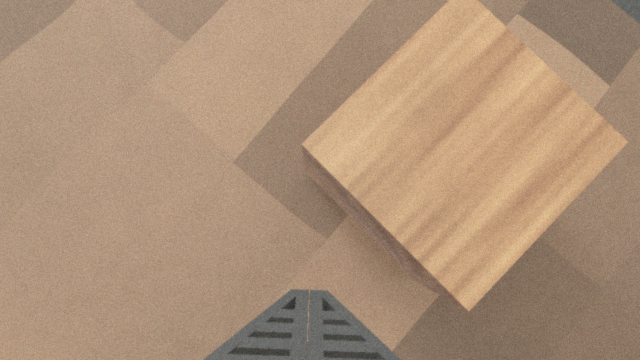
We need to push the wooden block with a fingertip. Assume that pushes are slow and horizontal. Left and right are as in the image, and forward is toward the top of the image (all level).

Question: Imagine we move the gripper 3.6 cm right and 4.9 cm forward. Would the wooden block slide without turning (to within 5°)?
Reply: No.

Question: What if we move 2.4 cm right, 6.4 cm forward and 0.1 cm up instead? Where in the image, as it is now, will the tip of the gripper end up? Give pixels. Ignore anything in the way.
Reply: (394, 72)

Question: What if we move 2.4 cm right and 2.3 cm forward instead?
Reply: (395, 213)

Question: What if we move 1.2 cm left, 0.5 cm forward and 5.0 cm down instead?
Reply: (280, 263)

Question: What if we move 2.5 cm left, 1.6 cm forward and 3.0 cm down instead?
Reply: (237, 236)

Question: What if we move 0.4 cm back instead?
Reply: (307, 315)

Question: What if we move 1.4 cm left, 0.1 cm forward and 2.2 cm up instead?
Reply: (245, 311)
